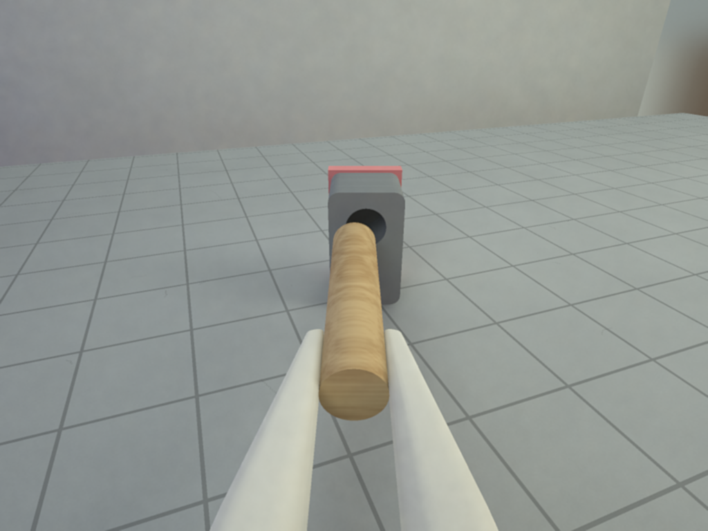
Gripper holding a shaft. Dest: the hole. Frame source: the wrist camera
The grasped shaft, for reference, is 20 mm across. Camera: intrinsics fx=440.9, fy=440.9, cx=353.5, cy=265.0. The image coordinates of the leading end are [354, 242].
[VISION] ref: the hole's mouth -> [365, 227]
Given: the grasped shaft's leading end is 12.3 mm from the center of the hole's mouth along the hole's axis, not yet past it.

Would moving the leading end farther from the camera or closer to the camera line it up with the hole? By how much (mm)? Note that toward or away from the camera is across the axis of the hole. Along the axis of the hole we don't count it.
1.8 mm closer
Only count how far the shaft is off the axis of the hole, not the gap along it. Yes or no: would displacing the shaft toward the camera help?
Yes
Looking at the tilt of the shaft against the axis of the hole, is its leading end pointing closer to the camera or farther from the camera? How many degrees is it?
2° closer
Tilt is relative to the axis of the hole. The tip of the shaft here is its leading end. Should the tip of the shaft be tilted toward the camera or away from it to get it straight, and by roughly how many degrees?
Away from the camera, 2°
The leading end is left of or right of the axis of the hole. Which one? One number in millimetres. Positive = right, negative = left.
-5.8
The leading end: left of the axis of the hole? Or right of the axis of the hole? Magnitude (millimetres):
5.8 mm left
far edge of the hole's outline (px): [366, 246]
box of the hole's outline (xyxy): [345, 208, 386, 246]
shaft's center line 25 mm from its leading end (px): [354, 268]
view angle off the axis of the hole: 23°
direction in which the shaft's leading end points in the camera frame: [0.00, -0.49, 0.87]
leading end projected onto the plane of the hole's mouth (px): [354, 231]
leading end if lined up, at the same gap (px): [366, 238]
